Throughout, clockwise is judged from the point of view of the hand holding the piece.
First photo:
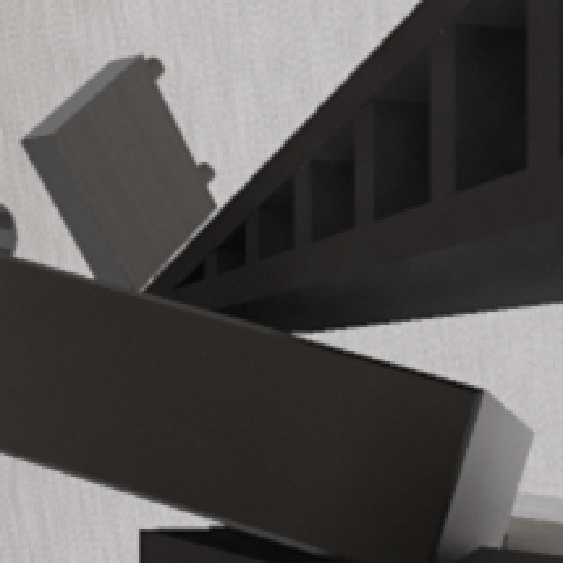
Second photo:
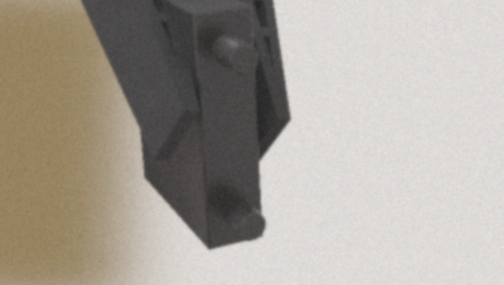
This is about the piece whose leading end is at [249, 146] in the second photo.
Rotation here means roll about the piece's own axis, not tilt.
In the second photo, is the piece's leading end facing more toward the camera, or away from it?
toward
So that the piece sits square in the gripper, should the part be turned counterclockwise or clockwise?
counterclockwise
